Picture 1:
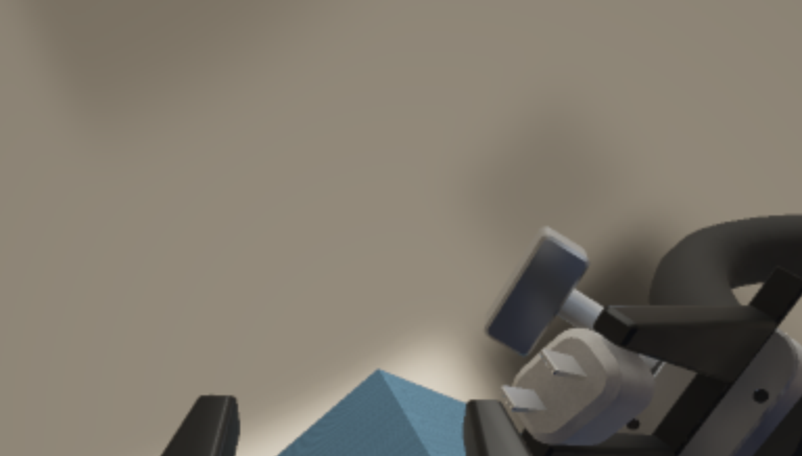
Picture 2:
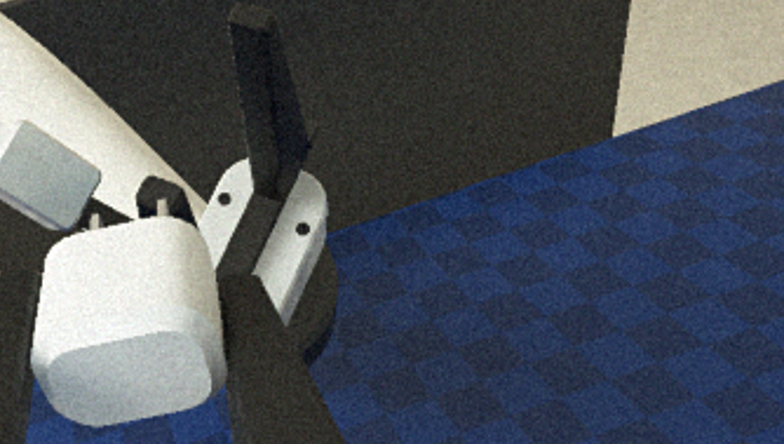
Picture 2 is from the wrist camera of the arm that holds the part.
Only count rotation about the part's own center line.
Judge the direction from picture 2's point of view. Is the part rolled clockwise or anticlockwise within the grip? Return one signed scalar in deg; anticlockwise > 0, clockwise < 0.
17

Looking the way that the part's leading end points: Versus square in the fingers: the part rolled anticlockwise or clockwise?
Anticlockwise

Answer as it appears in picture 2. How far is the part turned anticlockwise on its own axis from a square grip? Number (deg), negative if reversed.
17

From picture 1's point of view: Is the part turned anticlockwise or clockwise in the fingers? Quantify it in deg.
Clockwise, 17°

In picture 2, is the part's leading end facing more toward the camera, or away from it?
Away
